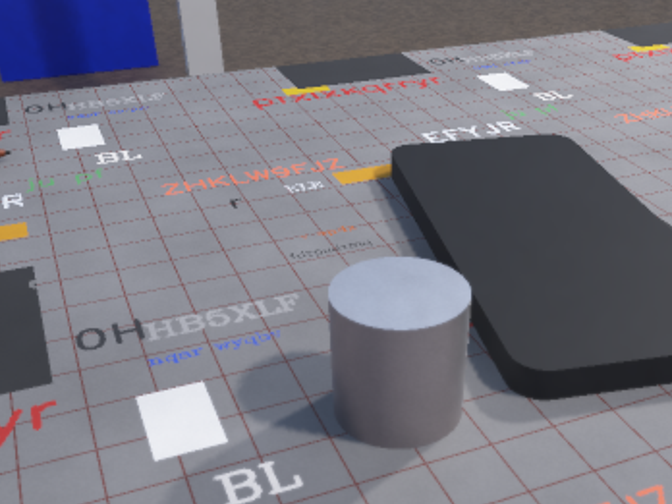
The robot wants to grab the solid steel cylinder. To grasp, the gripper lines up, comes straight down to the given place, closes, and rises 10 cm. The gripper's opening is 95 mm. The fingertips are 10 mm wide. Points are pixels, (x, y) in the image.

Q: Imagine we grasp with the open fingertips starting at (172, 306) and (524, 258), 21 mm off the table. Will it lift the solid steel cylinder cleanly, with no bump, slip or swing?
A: No.
